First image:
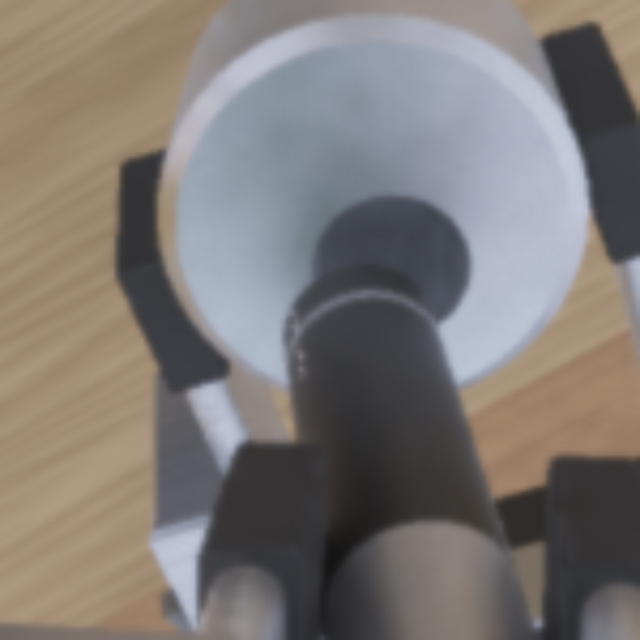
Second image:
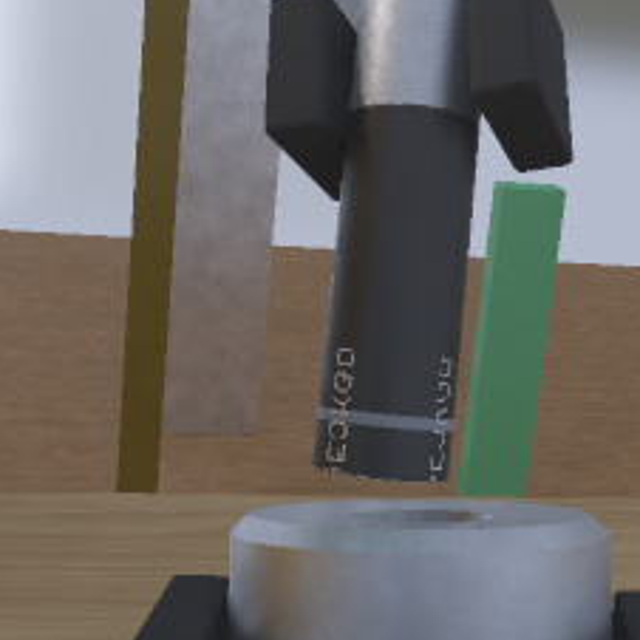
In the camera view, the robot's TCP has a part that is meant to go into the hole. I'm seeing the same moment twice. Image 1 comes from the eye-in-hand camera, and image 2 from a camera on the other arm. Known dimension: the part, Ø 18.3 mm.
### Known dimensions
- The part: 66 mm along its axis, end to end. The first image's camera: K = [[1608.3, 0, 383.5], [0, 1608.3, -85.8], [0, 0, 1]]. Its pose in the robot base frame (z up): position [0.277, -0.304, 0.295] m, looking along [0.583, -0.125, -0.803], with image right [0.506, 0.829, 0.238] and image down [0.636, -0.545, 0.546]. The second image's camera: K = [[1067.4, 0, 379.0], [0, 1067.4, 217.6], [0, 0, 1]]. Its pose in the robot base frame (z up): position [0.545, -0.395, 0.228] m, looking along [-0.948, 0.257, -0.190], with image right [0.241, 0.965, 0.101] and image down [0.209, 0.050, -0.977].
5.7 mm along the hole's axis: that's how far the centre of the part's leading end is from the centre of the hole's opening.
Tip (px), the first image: [358, 332]
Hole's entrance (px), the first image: [391, 268]
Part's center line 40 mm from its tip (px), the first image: [408, 550]
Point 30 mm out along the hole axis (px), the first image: [401, 407]
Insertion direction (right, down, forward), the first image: [-0.03, -0.26, 0.96]
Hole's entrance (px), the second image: [421, 516]
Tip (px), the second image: [380, 474]
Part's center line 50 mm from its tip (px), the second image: [415, 108]
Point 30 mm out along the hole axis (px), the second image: [420, 294]
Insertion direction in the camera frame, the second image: [0.00, 0.98, -0.18]
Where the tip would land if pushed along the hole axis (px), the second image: [380, 518]
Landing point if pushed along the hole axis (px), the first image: [358, 308]
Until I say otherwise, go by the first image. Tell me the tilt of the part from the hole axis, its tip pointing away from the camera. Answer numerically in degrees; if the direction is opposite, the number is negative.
-1
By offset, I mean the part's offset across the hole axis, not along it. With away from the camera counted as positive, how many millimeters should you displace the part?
-5 mm
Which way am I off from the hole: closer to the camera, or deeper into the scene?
Deeper into the scene.
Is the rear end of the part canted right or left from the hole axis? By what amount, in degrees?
Right, 6 degrees
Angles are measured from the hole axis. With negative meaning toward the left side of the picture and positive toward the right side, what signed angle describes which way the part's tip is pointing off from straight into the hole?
-6°
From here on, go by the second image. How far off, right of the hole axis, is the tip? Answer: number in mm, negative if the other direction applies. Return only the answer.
-6
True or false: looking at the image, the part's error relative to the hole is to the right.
False
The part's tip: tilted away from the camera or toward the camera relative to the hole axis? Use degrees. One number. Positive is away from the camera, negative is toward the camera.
2
